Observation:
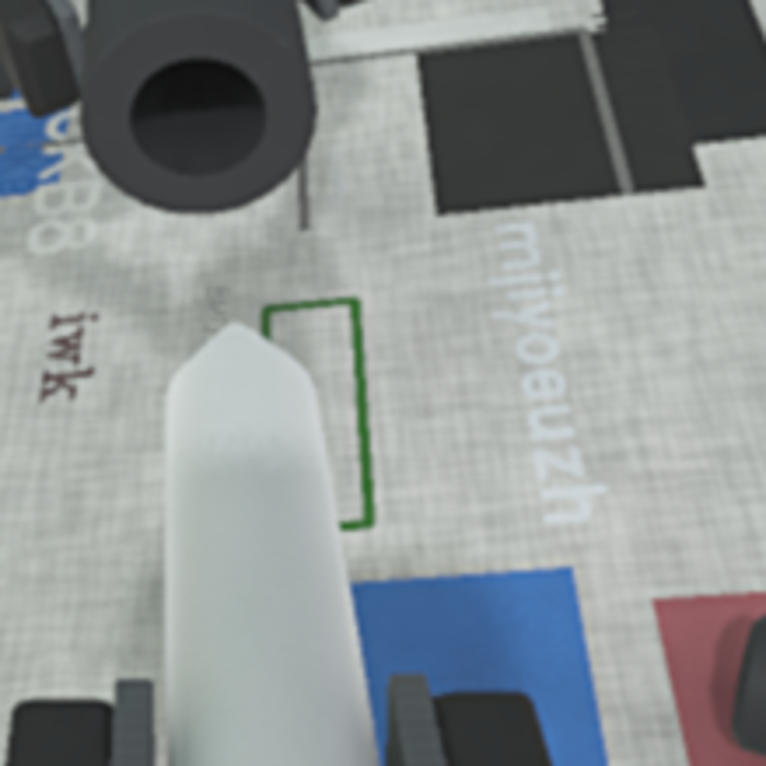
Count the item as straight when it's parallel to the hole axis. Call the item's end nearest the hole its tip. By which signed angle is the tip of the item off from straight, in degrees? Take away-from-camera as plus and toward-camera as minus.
+9°
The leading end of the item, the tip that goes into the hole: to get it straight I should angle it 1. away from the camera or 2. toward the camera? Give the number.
2
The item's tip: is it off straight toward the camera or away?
Away, by 9°.
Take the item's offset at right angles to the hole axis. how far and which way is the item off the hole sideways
2.1 mm right
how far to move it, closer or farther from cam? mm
closer, 6.2 mm
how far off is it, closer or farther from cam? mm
farther, 6.2 mm
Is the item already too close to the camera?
No
